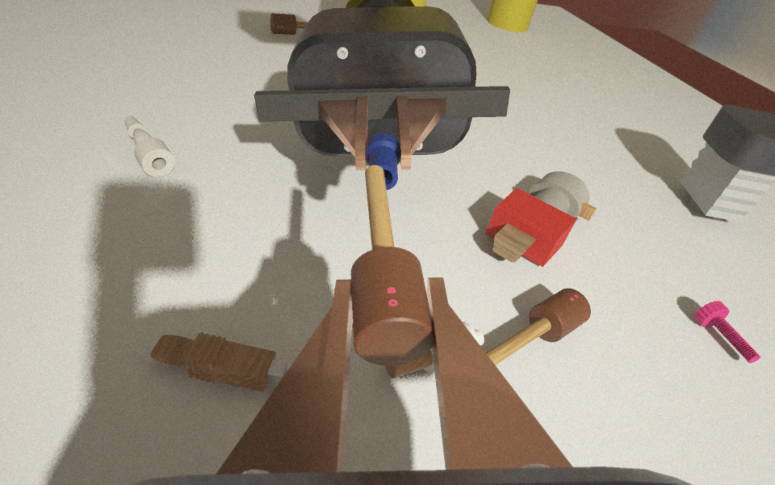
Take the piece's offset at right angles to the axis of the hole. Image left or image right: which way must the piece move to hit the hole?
Image right
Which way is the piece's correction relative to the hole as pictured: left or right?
Right
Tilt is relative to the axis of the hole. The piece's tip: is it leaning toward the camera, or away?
toward
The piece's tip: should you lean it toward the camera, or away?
away
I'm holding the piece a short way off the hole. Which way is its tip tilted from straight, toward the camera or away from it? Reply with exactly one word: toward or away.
toward
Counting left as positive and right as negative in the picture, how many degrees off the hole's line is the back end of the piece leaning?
-4.5°
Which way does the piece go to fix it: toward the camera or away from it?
Away from the camera, 10 mm.
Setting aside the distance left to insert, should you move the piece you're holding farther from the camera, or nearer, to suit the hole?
Farther
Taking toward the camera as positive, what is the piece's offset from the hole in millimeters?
10 mm
